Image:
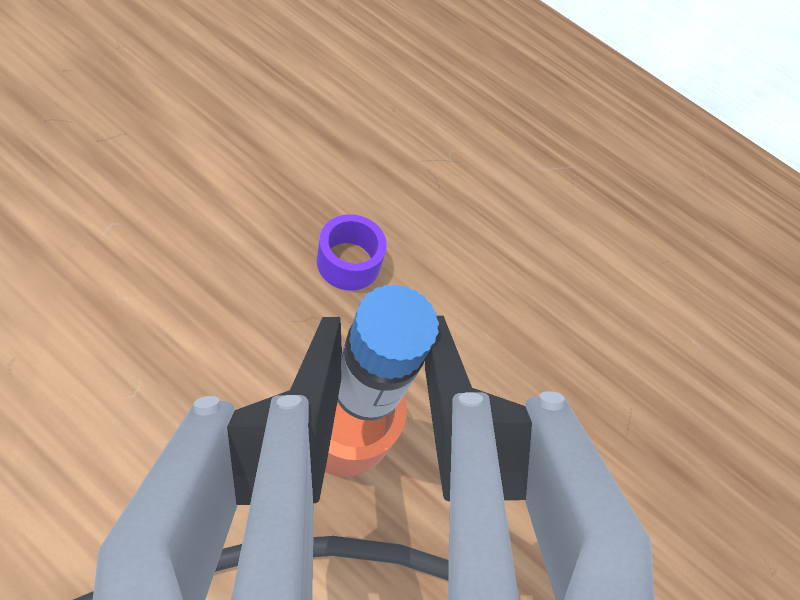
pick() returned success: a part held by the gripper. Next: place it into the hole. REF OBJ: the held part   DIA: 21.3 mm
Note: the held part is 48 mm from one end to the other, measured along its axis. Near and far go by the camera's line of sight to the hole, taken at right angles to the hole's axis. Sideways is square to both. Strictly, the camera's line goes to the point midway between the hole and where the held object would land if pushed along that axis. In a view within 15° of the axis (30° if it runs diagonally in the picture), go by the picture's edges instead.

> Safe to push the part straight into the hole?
Yes. It's lined up and straight, so push it straight in.
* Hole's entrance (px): (355, 406)
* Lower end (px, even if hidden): (367, 388)
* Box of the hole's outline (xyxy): [315, 369, 394, 447]
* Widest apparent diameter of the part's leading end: 55 px
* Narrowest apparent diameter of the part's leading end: 52 px
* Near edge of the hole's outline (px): (339, 443)
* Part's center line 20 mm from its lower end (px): (377, 365)
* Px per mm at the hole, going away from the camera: 2.8
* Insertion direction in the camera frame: [-0.20, 0.47, 0.86]
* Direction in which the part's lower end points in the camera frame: [-0.20, 0.47, 0.86]
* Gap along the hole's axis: 18.3 mm
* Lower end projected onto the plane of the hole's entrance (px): (359, 406)
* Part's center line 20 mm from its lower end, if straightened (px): (377, 365)
